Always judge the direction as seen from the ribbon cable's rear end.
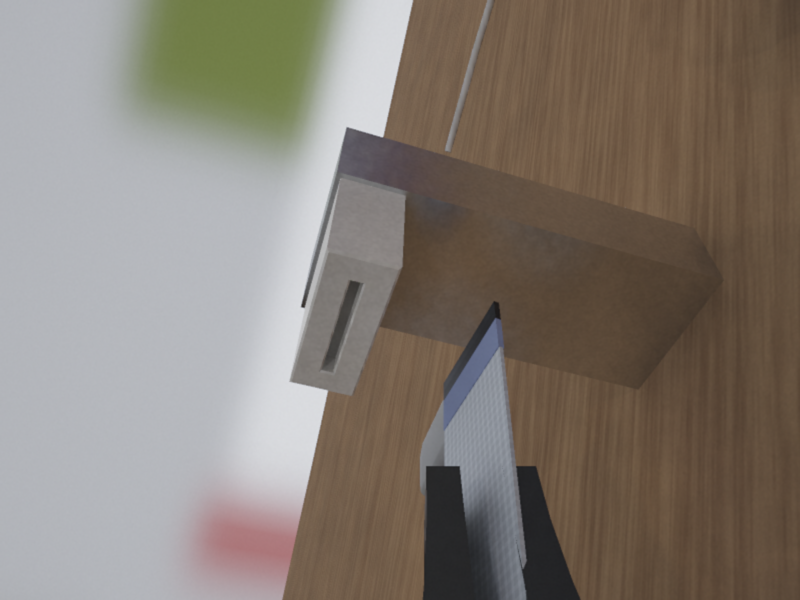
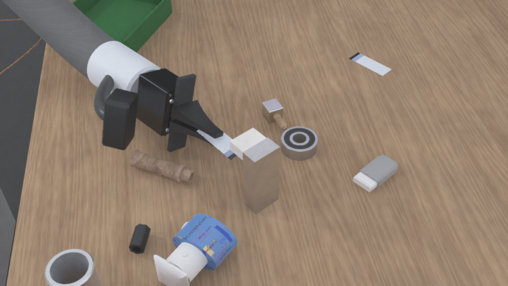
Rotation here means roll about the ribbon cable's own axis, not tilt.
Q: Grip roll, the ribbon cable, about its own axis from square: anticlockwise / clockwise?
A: clockwise
